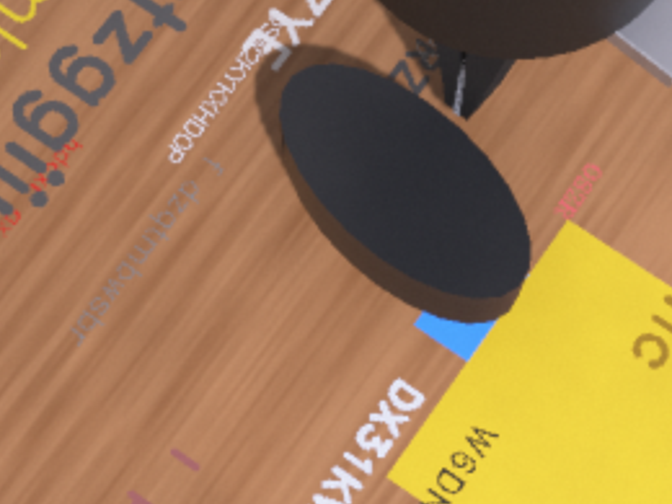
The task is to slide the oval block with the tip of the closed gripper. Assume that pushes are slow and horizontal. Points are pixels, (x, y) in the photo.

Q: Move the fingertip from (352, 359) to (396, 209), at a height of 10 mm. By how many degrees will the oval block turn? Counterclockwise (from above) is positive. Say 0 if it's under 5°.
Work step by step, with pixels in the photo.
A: In the photo, it goes mostly up.
The center of mass is at (402, 195). Projected to the push's height, it's at (401, 199).
The push's line passes through the center of mass.
Pushing up, through the center of mass, slides it with almost no turn.
Answer: 0
